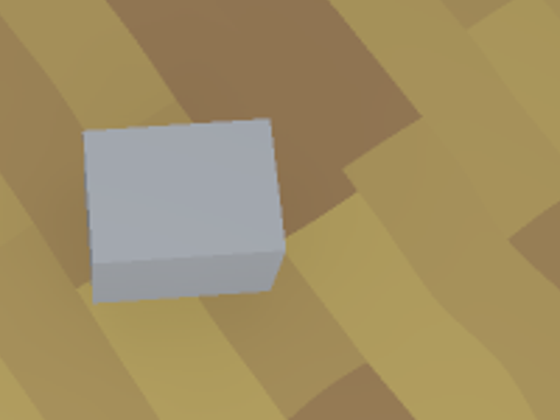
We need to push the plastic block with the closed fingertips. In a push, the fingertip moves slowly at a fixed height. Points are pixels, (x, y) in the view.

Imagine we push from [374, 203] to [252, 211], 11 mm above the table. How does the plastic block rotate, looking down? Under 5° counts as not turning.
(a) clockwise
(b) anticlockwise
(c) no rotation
c
